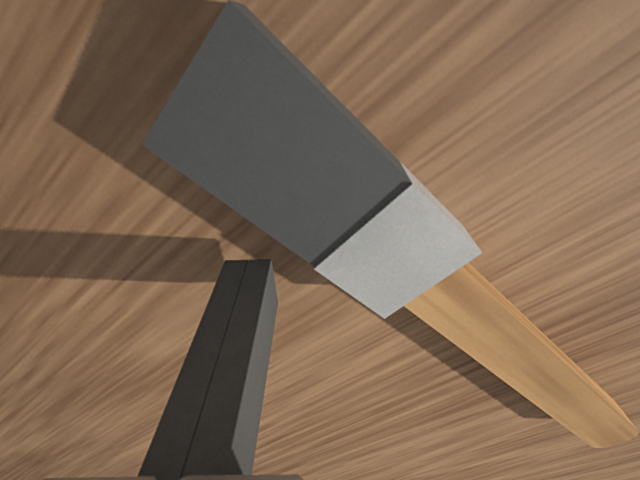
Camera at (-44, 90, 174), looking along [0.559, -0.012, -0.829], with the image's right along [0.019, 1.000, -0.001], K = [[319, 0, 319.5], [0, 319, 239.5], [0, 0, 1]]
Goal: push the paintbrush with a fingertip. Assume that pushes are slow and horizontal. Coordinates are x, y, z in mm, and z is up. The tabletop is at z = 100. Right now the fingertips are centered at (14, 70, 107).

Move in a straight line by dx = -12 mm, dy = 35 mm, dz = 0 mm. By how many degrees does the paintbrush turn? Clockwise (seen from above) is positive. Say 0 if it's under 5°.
12

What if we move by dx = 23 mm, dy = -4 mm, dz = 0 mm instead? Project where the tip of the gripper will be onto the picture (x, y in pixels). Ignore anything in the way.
(251, 336)

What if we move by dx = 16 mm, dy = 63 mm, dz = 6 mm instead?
(476, 333)

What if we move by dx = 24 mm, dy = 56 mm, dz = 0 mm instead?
(439, 335)

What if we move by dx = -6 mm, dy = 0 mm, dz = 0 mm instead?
(250, 261)

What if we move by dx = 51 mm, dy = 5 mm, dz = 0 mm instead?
(286, 385)
